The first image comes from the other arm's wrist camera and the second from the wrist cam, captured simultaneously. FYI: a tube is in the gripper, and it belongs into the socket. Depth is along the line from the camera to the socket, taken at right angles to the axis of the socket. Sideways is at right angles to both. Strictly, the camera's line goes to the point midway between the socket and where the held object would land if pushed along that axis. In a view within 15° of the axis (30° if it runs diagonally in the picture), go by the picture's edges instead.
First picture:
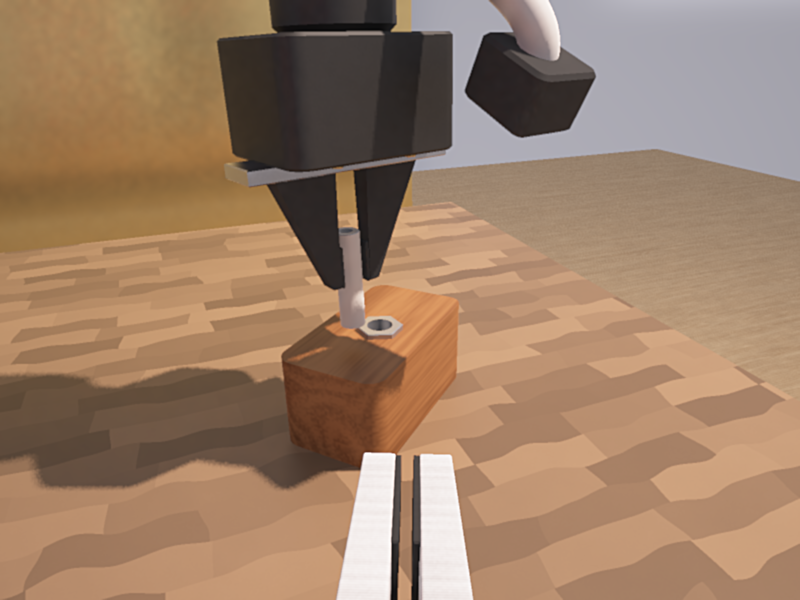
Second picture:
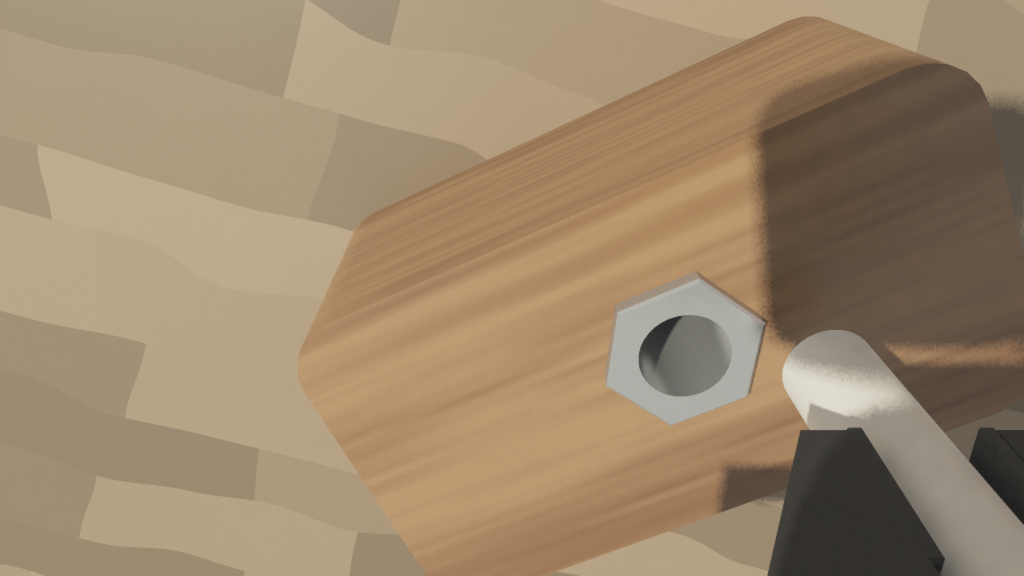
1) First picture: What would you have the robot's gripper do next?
Shift the tube 12.7 mm right and 10.9 mm away from the camera. Then guide it straight in.
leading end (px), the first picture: x=353, y=323
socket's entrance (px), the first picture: x=379, y=324
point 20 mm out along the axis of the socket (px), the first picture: x=378, y=287
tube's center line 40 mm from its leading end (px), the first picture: x=346, y=242
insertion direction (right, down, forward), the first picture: [0.01, 0.91, 0.41]
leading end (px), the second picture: x=827, y=370
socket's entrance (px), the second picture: x=685, y=356
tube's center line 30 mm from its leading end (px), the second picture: x=944, y=529
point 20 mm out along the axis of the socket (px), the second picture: x=718, y=441
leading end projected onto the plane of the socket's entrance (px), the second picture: x=809, y=343
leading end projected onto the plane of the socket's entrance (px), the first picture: x=353, y=336
